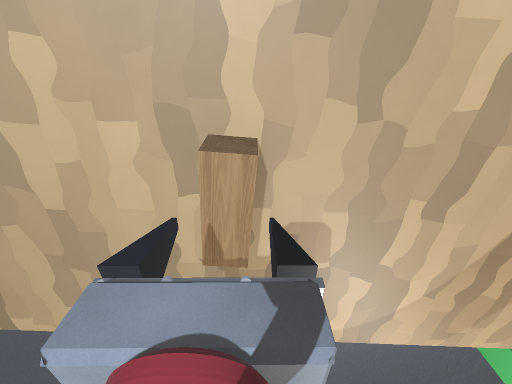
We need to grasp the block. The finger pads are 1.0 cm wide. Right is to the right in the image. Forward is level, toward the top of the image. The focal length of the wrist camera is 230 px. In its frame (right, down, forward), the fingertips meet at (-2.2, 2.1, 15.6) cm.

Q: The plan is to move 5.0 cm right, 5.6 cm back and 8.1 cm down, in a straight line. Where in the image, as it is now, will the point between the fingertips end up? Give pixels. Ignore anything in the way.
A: (280, 218)

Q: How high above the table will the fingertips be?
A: 2.5 cm

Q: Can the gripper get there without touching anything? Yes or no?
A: No

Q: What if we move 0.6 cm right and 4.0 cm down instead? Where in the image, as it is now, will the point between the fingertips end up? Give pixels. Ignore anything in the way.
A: (236, 193)

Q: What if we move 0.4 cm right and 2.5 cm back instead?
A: (231, 250)
